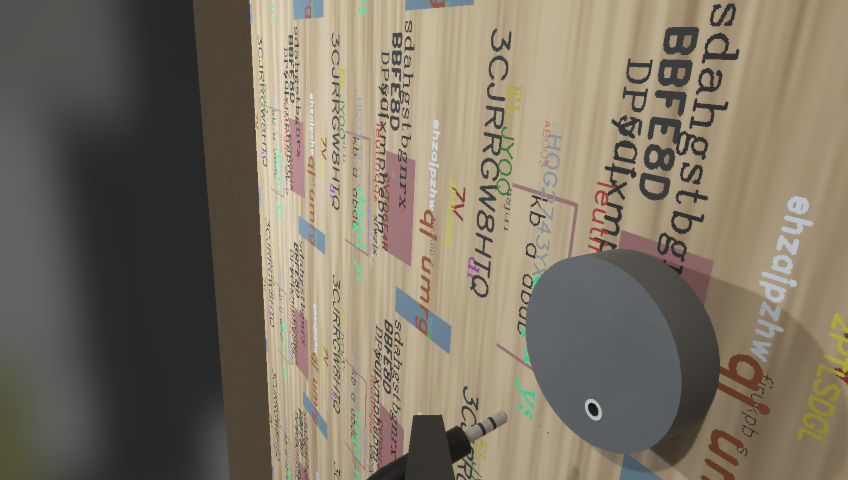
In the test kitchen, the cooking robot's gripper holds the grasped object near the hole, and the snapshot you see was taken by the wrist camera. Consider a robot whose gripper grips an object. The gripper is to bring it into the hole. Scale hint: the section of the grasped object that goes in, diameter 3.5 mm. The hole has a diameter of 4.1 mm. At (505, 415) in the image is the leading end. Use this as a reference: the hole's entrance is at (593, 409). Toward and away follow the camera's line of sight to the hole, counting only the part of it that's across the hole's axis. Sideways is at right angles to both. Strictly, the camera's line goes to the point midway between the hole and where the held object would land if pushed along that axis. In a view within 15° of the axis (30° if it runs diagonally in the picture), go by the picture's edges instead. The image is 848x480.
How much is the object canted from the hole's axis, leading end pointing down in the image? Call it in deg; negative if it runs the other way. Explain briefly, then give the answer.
Leading end at (505, 415)
30 mm back along its center line: (411, 469)
If it were straight, that would be at (411, 450)
The difference has a component of 17.8 px down in the image
At about 4.21 px/mm, that's 17.8 / 4.21 = 4.2 mm
Its rear end leans asin(4.2 / 30) = 8° that way, so its leading end points up in the image
Answer: -8
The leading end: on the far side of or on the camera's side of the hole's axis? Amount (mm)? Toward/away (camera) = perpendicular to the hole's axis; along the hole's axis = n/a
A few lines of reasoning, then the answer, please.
Leading end at (505, 415), hole at (593, 409)
Gap along the axis ≈ 29.5 mm
Pushed straight in, it lands at (580, 388)
Its miss has a component of 3.1 px away from the camera
Scale that way ≈ 2.26 px/mm
Offset = 3.1 / 2.26 = 1.4 mm
Answer: 1.4 mm to the far side
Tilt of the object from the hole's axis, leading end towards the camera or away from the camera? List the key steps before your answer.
If it were straight, the object would be seen about 56° from end-on
It's seen about 67° from end-on
Its rear end leans 67 - 56 = 11° away from the camera, so its leading end points towards the camera
Answer: towards
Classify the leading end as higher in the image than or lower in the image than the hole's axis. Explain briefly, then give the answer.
Leading end at (505, 415), hole at (593, 409)
Gap along the axis ≈ 29.5 mm
Pushed straight in, it lands at (580, 388)
Its miss has a component of 24.8 px up in the image
Scale that way ≈ 3.54 px/mm
Offset = 24.8 / 3.54 = 7.0 mm
Answer: higher
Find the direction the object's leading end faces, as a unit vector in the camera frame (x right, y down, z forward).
[0.85, -0.33, 0.40]
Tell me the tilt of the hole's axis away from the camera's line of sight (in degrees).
48
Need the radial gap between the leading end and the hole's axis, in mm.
7.2
